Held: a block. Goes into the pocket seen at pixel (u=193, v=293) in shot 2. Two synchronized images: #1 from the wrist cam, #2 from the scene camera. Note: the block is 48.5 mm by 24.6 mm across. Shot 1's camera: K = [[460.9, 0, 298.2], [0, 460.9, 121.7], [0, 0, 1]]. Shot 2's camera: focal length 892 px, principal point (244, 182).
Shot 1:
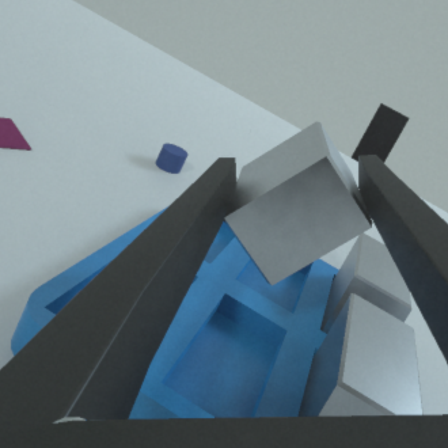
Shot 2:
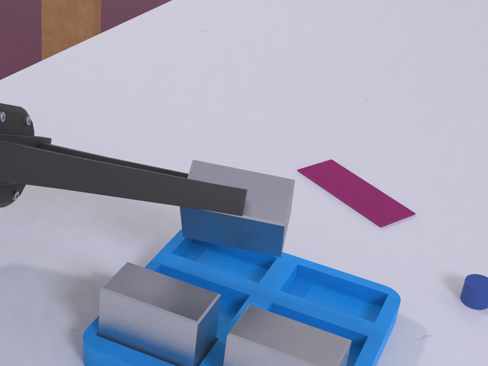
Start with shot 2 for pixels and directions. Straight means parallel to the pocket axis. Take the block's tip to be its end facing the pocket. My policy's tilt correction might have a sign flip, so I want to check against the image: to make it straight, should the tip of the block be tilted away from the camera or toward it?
The tip should be tilted toward the camera.
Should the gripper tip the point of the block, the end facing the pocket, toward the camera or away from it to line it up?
Toward the camera
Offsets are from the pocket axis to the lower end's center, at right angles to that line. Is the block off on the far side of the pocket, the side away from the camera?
Yes
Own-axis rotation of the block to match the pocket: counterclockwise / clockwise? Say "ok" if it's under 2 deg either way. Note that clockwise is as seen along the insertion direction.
Clockwise
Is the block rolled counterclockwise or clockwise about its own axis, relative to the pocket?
Counterclockwise
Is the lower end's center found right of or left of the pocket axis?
Right
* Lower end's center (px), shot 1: (252, 219)
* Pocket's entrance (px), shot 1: (234, 352)
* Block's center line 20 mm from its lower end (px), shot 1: (303, 189)
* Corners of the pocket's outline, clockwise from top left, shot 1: (225, 293), (287, 330), (246, 437), (160, 382)
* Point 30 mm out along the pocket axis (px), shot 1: (276, 275)
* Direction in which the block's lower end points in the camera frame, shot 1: [-0.85, 0.52, 0.09]
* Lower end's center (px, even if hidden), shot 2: (237, 225)
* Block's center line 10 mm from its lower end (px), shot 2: (237, 216)
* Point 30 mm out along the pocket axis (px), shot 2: (198, 243)
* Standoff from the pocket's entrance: 36.2 mm
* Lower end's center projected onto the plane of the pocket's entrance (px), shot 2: (230, 285)
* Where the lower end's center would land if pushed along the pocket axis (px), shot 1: (207, 305)
